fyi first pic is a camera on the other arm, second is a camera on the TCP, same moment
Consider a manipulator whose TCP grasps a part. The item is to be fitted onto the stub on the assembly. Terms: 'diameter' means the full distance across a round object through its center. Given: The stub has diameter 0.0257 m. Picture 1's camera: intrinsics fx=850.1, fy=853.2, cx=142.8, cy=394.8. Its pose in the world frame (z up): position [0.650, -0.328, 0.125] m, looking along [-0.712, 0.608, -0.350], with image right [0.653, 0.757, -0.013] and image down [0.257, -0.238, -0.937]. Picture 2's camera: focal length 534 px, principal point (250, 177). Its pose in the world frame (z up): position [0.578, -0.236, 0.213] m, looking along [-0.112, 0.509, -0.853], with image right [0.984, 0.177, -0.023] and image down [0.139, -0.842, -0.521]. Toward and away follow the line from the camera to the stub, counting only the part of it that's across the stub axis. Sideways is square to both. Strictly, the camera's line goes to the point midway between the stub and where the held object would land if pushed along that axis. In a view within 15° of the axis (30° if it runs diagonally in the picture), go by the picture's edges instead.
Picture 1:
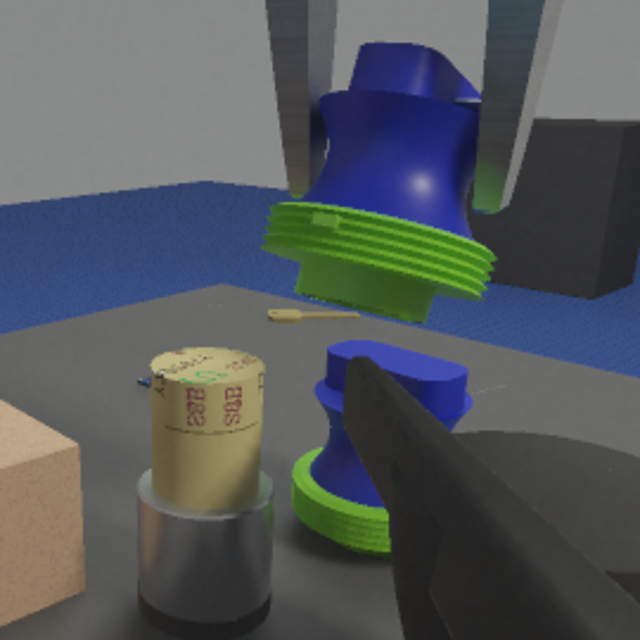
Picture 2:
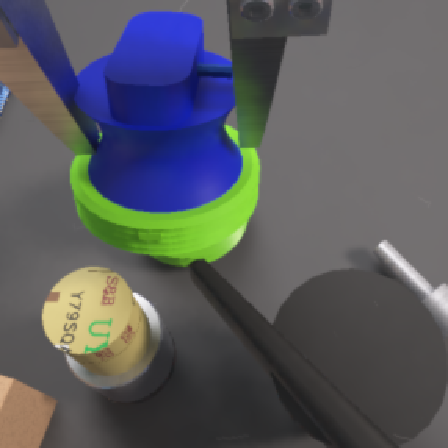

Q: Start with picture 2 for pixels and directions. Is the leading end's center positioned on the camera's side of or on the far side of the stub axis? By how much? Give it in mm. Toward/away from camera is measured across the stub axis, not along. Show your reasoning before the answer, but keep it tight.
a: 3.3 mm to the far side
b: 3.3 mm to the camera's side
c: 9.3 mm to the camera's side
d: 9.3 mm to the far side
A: Picture 2: leading end at (170, 209), stub at (87, 308)
Picture 1: leading end at (358, 308), stub at (207, 364)
Let g be the gap along the axis, d the offset away from picture 2's camera, and s the offset to the right in picture 2
s ≈ 34.0 mm
In picture 2 it looks 5.4 mm out along the axis: 0.42 g + 0.88 d - 0.22 s = 5.4
In picture 1 it looks 13.2 mm out along the axis: 0.95 g + 0.32 d - 0.01 s = 13.2
Solving: g = 11.1 mm, d = 9.3 mm
=> d

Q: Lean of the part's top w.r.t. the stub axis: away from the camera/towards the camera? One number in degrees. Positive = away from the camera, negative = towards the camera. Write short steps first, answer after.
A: Leading end at (170, 209)
50 mm back along its center line: (158, 54)
If it were straight, that would be at (135, 100)
The difference has a component of 42.0 px away from the camera
At about 3.42 px/mm, that's 42.0 / 3.42 = 12.3 mm
Its top leans asin(12.3 / 50) = 14° that way, so its leading end points towards the camera
=> 14

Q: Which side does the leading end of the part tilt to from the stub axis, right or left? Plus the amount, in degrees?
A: 13 degrees left
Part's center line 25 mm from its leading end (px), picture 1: (388, 199)
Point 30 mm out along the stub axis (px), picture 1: (208, 231)
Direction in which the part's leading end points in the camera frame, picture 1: [-0.24, 0.96, 0.13]
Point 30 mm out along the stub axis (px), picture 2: (52, 269)
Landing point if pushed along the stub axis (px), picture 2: (175, 226)
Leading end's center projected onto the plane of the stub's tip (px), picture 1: (354, 355)

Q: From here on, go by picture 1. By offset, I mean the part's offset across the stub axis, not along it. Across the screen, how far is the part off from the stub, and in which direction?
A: 33.4 mm to the right

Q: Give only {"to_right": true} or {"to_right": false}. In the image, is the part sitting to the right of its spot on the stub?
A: {"to_right": true}

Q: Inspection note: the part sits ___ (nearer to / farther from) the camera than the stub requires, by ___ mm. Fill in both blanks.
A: Farther from, 11.0 mm

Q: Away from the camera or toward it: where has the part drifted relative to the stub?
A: Away from it

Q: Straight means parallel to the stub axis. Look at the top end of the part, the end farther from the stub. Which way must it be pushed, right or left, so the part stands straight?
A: Left
